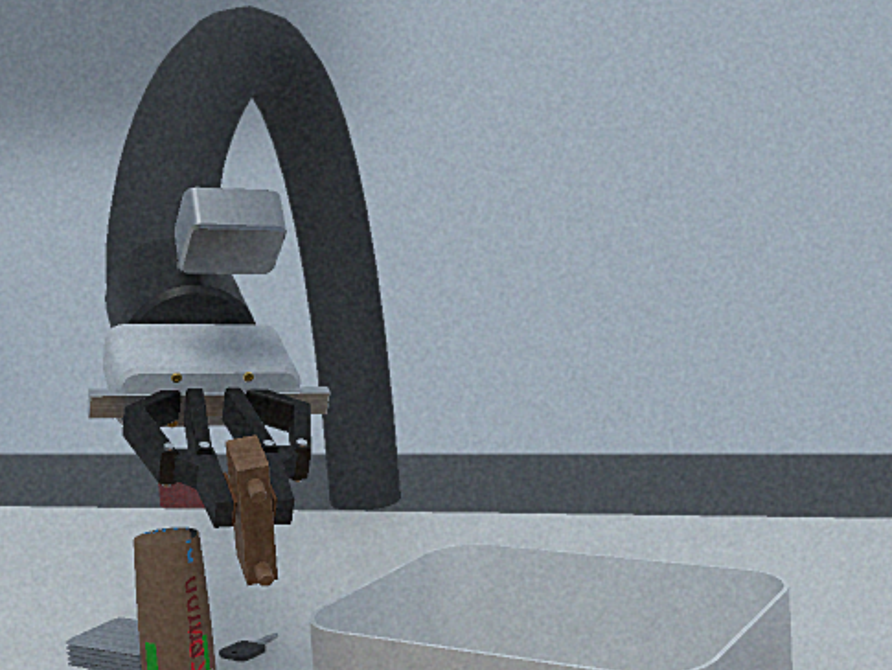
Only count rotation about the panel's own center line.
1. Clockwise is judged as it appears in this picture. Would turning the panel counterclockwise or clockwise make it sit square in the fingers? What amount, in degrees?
Clockwise, 10 degrees
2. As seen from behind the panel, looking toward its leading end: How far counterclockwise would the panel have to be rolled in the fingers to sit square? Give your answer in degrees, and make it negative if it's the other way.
10
